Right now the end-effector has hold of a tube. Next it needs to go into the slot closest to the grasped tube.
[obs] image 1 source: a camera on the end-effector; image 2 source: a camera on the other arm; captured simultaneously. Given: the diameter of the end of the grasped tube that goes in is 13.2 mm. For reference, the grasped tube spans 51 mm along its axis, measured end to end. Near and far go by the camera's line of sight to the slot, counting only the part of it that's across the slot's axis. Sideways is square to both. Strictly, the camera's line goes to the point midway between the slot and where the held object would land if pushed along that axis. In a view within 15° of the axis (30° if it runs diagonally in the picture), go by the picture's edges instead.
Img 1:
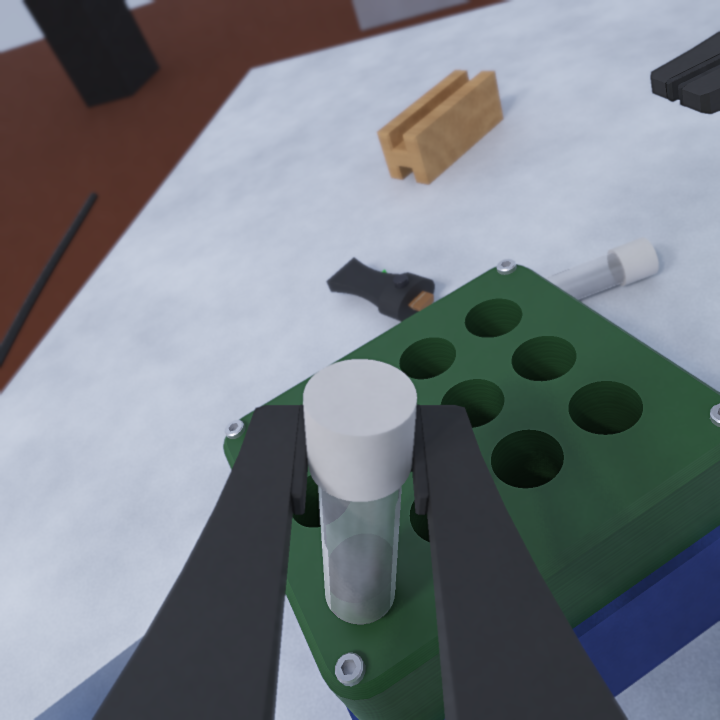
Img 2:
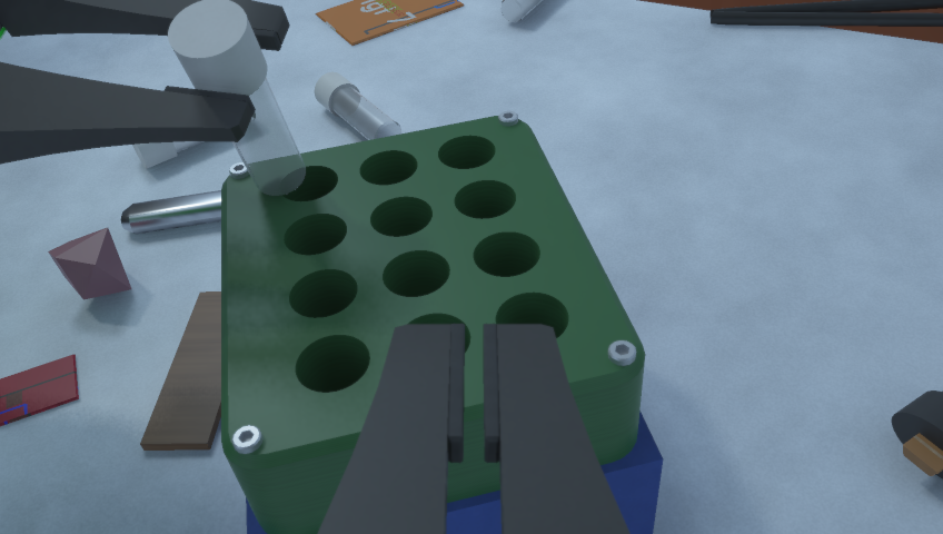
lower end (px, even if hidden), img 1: (360, 594)
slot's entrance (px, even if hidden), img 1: (359, 566)
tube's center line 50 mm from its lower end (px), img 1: (360, 401)
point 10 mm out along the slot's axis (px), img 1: (343, 541)
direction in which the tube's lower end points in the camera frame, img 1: [0.00, 0.77, 0.63]
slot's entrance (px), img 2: (308, 183)
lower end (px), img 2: (281, 176)
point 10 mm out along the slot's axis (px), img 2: (300, 150)
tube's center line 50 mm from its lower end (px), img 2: (209, 31)
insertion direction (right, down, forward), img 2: [0.08, 0.73, 0.68]
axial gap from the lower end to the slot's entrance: 2.0 mm
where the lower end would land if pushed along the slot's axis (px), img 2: (282, 182)
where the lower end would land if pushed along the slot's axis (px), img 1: (363, 598)

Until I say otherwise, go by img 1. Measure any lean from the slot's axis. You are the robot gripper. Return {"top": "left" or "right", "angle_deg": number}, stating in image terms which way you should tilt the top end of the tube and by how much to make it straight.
{"top": "left", "angle_deg": 18}

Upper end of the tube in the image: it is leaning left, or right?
right

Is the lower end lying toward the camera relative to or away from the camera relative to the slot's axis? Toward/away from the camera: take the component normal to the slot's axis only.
toward

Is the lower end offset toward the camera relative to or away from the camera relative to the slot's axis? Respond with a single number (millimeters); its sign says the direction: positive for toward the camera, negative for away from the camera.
6.2

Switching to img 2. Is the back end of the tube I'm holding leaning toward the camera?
Yes.

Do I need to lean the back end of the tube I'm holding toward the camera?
No.
